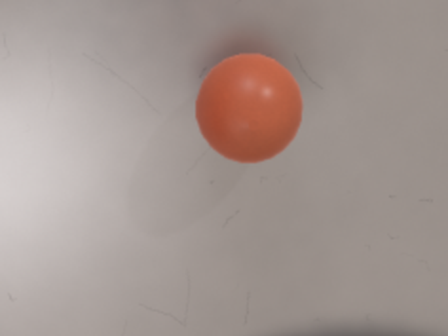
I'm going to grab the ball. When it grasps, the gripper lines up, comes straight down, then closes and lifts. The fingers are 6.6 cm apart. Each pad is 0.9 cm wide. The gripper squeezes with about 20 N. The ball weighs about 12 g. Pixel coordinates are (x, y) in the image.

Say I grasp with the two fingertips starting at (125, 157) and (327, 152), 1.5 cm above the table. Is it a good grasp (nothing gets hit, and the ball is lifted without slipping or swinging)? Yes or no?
No
